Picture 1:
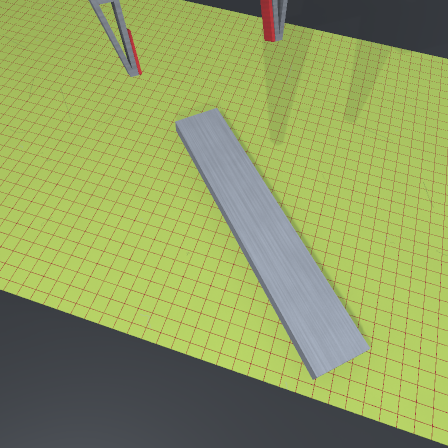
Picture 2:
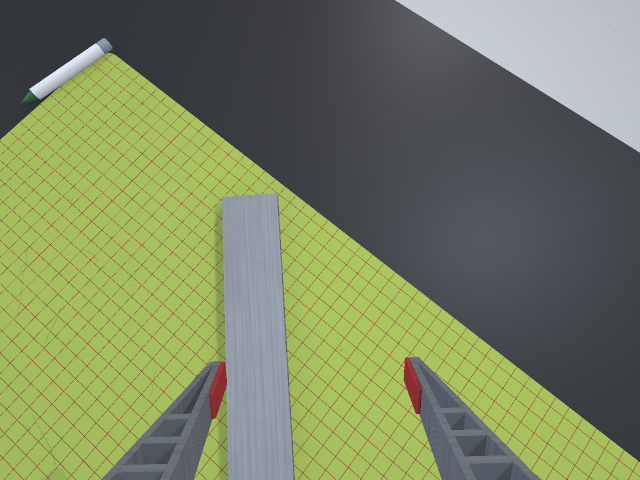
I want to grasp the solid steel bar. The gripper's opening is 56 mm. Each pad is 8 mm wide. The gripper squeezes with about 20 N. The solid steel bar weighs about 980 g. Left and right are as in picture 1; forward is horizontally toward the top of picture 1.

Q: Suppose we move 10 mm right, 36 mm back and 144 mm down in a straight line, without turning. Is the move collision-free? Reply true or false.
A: true
